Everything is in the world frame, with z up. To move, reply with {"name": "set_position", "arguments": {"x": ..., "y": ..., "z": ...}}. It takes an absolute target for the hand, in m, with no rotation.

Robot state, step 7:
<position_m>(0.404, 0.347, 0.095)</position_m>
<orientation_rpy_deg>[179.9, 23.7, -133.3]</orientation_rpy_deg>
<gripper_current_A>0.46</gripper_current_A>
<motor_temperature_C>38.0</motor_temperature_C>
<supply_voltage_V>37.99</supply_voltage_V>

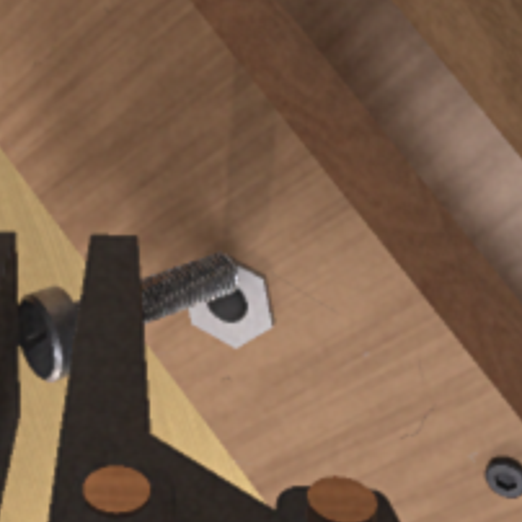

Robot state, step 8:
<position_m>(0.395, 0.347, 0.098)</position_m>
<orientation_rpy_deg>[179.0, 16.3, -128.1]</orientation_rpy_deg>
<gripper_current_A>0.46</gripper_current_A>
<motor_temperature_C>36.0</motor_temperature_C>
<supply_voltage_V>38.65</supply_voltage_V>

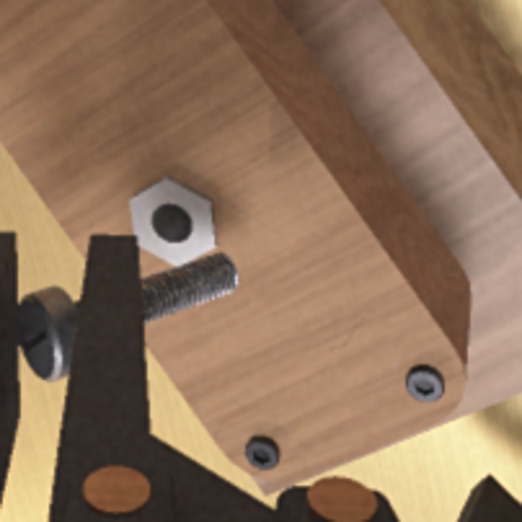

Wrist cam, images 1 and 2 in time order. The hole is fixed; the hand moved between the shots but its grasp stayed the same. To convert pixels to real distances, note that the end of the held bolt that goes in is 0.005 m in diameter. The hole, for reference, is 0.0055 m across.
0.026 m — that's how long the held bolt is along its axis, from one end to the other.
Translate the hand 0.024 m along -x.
{"name": "set_position", "arguments": {"x": 0.371, "y": 0.347, "z": 0.098}}
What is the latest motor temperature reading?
36.0 C
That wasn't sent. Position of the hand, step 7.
(0.404, 0.347, 0.095)
